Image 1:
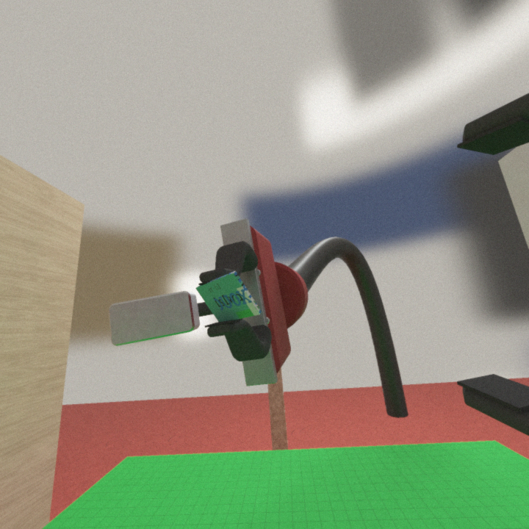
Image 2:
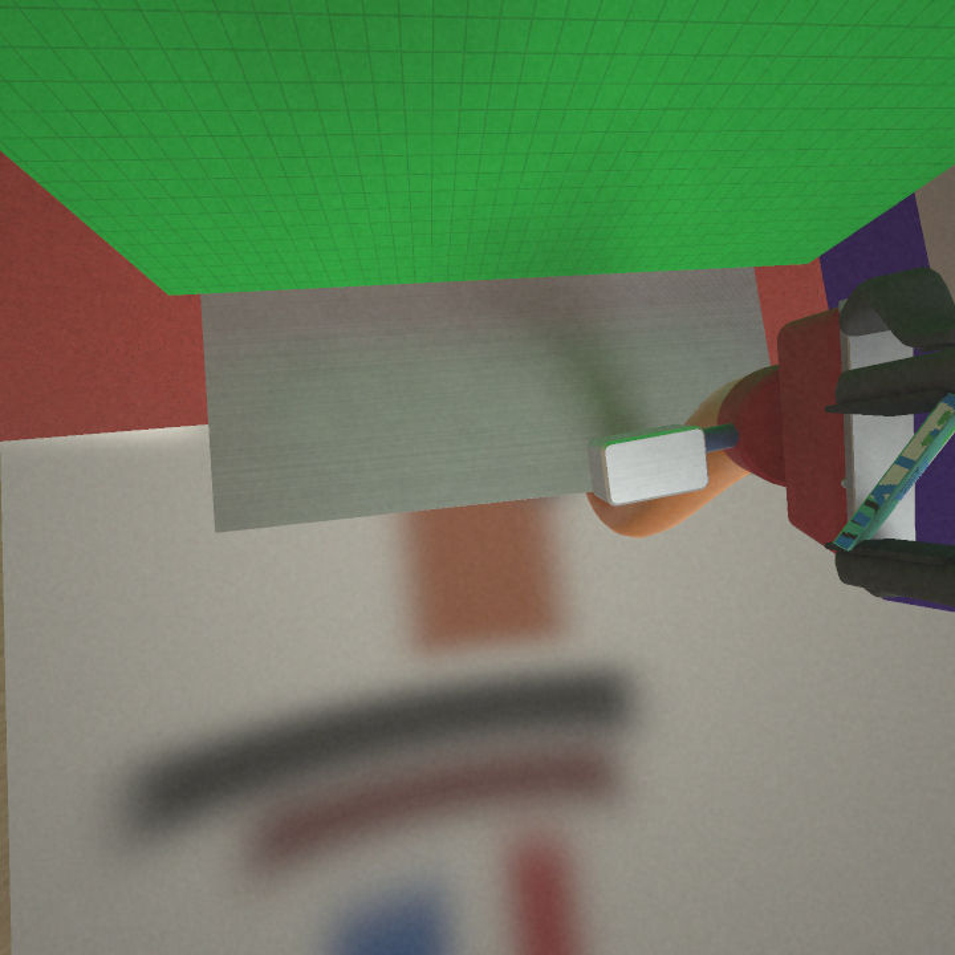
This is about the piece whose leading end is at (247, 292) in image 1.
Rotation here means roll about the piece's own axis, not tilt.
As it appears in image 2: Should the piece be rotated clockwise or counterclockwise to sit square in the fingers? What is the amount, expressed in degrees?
Counterclockwise, 29.1 degrees
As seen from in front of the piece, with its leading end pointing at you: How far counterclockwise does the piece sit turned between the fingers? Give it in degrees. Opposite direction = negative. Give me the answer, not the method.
29.1
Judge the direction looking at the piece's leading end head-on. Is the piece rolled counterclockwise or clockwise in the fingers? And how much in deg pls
Counterclockwise, 29.1 degrees
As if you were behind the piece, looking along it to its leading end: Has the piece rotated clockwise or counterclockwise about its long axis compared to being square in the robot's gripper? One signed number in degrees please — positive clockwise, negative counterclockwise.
29.1
